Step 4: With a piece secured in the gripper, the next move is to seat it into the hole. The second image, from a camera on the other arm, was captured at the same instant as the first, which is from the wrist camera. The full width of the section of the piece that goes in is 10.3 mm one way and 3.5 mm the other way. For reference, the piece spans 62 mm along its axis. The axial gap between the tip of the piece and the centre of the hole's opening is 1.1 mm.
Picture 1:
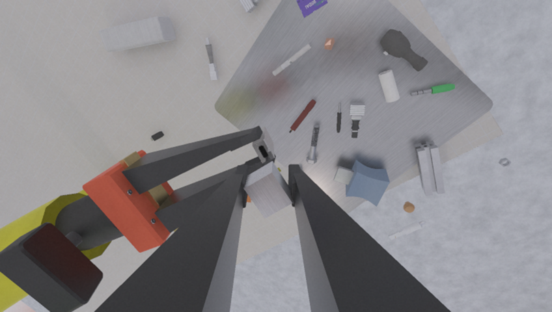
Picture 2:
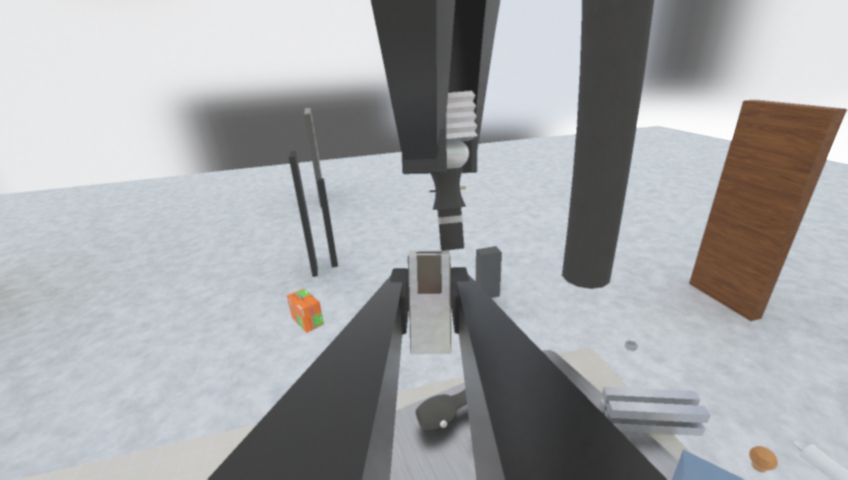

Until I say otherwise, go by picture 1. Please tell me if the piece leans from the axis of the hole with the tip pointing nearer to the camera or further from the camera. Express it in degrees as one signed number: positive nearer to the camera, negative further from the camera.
-4

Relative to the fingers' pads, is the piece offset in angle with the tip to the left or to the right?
right

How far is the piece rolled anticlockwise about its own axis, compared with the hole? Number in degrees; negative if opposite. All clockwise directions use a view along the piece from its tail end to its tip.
+5

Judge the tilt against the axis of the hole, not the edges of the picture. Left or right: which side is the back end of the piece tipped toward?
Left

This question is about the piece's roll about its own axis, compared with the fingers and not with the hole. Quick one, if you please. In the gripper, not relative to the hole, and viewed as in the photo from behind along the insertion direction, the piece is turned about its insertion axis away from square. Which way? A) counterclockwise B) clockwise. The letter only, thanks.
A

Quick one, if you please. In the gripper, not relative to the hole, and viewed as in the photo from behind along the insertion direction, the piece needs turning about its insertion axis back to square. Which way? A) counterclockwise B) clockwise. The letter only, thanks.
B

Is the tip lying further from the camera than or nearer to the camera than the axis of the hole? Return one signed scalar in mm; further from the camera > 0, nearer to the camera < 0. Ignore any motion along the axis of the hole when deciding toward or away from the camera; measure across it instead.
+9

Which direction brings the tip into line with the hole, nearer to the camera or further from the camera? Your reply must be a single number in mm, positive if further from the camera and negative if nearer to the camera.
-9
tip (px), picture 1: (270, 162)
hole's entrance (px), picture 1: (263, 151)
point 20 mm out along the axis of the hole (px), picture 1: (263, 161)
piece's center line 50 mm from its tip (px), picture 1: (268, 187)
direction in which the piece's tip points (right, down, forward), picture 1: [0.00, -0.28, 0.96]
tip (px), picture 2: (452, 249)
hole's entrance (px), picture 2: (429, 252)
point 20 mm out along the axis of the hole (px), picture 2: (428, 205)
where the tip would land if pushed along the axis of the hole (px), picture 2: (452, 251)
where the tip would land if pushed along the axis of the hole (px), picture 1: (270, 161)

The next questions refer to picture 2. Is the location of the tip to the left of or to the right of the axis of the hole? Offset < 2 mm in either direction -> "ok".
right

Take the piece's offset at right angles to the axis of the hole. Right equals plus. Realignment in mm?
-10 mm
